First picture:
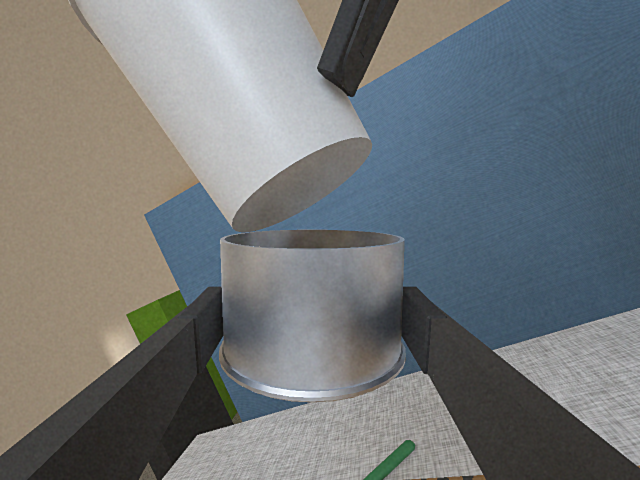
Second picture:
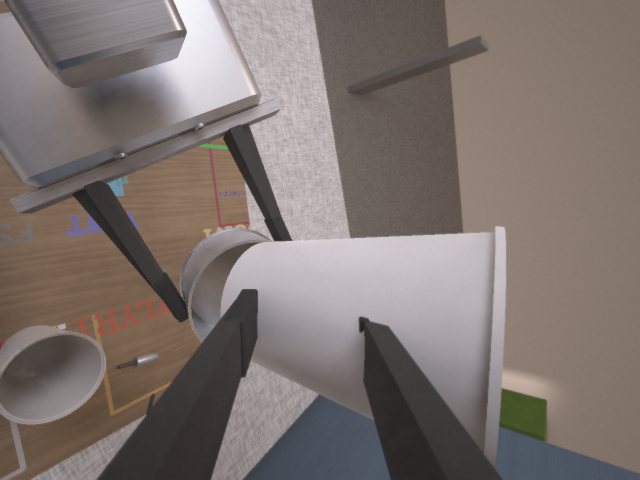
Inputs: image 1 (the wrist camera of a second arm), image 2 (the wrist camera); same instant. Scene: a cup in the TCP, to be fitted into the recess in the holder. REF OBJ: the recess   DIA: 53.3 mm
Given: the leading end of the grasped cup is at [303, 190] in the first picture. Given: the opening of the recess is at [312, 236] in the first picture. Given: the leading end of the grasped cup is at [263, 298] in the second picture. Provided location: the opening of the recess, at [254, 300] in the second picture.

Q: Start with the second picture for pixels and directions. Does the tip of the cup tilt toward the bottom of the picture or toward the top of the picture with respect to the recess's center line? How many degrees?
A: down, 1 deg

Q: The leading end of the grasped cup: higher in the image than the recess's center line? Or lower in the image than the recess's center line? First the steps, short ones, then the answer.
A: Tip at [263, 298], recess at [254, 300]
Gap along the axis ≈ 14.1 mm
Pushed straight in, it lands at [254, 289]
Its miss has a component of 11.5 px toward the top of the picture
Scale that way ≈ 2.13 px/mm
Offset = 11.5 / 2.13 = 5.4 mm
Answer: higher

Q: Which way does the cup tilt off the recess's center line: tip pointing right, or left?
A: left

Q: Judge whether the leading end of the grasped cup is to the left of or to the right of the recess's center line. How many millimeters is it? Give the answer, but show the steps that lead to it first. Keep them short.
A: Tip at [263, 298], recess at [254, 300]
Gap along the axis ≈ 14.1 mm
Pushed straight in, it lands at [254, 289]
Its miss has a component of 0.5 px right
Scale that way ≈ 2.2 px/mm
Offset = 0.5 / 2.2 = 0.2 mm
Answer: right, 0.2 mm
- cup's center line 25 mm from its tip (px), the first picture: [261, 122]
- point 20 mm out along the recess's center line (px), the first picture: [312, 171]
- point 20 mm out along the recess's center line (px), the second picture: [268, 316]
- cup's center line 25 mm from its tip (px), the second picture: [317, 309]
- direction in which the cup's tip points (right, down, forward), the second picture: [-0.86, -0.05, 0.50]
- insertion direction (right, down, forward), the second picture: [-0.44, -0.14, 0.89]
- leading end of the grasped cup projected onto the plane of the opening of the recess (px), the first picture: [304, 238]

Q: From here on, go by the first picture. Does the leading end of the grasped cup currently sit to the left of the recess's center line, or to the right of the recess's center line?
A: left

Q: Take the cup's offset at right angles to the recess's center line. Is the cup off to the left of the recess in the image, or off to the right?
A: It's off to the left.
